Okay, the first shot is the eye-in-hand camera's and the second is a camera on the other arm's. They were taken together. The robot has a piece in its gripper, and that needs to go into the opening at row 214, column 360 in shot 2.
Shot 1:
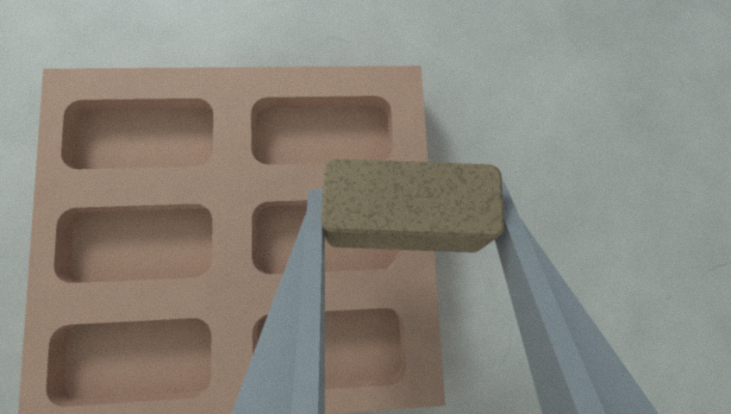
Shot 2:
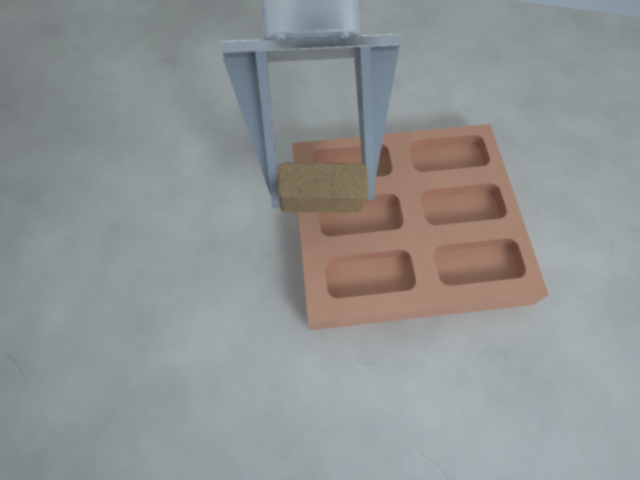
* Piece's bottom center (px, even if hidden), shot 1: (404, 218)
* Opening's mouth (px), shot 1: (326, 235)
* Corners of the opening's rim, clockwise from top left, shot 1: (251, 201), (396, 197), (400, 268), (251, 274)
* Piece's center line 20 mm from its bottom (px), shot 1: (411, 200)
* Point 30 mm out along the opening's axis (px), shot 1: (325, 225)
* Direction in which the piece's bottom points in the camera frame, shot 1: [-0.02, 0.28, 0.96]
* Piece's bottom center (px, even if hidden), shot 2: (321, 196)
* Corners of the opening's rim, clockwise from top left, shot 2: (317, 201), (397, 192), (405, 228), (321, 237)
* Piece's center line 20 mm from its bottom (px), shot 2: (323, 182)
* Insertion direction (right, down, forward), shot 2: [0.01, 0.42, 0.91]
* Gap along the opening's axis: 31.7 mm
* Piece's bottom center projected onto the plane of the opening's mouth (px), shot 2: (323, 220)
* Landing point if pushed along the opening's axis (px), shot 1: (392, 229)
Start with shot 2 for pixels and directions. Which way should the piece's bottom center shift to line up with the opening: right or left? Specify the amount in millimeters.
Right, 25.7 mm
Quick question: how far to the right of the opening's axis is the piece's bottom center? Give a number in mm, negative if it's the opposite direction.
-25.7
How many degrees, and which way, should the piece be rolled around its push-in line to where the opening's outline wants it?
5° counterclockwise.
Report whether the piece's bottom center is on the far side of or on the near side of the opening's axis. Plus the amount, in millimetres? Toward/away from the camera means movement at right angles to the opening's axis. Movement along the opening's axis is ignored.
Near side, 5.3 mm
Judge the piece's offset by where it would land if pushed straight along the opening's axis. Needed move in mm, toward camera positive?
-5.3 mm
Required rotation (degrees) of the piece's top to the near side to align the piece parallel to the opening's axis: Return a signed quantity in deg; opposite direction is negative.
-6
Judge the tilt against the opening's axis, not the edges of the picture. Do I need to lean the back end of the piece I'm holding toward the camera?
No.
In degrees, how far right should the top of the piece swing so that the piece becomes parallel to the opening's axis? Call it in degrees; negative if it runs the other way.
-4
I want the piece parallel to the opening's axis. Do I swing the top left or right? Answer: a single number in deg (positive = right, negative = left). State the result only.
-4
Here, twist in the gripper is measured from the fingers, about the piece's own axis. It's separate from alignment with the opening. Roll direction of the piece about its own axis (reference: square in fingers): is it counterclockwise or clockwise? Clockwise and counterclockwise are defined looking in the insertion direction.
Clockwise
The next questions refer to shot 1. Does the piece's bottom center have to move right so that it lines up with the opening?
No
